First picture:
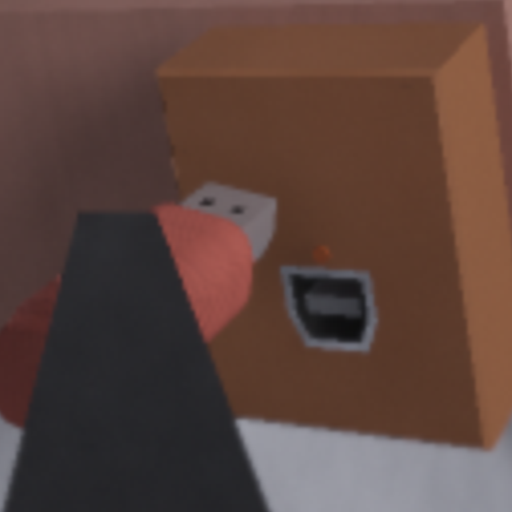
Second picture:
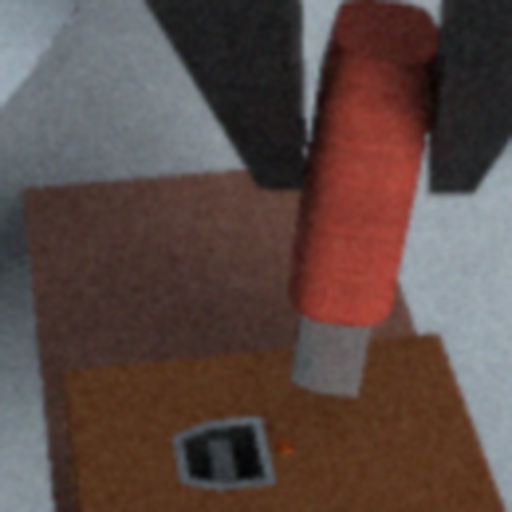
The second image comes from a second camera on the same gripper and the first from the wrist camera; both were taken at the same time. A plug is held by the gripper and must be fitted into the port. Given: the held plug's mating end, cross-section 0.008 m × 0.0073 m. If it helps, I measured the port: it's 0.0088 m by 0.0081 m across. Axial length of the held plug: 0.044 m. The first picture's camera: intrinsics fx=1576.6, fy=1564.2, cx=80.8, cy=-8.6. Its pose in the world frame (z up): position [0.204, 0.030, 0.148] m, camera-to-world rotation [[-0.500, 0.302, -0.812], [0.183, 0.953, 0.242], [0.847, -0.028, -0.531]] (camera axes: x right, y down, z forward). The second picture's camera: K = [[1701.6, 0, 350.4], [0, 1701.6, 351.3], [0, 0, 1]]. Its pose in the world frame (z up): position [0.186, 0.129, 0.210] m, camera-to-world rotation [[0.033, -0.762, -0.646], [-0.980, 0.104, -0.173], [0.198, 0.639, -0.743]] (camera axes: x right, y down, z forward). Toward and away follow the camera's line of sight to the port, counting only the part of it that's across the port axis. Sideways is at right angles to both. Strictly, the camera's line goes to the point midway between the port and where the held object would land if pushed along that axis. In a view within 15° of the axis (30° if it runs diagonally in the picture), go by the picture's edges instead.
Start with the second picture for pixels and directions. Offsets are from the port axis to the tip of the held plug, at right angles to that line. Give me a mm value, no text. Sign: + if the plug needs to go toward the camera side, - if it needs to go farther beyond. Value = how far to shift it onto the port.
9.0
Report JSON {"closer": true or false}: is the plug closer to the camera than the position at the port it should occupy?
{"closer": false}
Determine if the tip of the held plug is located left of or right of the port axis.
Right
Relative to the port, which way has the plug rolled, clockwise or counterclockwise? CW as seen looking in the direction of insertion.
Clockwise
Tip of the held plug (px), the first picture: (240, 220)
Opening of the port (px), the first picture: (330, 309)
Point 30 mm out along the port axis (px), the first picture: (215, 453)
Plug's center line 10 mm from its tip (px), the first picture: (203, 251)
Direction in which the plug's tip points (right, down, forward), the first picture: [0.47, -0.20, 0.86]
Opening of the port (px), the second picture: (222, 454)
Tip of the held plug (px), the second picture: (325, 370)
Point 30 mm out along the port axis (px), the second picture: (217, 231)
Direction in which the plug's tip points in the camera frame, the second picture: [-0.14, 0.74, 0.66]
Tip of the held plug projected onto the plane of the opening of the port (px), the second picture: (324, 399)
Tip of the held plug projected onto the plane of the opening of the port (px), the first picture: (256, 203)
